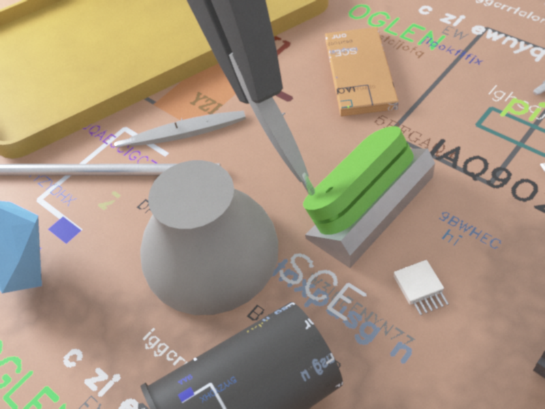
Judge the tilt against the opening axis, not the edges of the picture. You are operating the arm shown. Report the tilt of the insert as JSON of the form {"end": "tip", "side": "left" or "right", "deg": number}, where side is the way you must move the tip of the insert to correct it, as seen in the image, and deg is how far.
{"end": "tip", "side": "right", "deg": 3}

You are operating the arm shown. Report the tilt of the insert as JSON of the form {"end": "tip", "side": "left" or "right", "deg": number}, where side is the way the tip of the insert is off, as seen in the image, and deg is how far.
{"end": "tip", "side": "left", "deg": 3}

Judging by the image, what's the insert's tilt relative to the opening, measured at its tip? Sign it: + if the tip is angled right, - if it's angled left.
-3°

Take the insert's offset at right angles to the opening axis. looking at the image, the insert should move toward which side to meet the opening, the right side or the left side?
the right side

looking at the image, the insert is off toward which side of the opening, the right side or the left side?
the left side

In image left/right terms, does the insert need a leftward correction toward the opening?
No
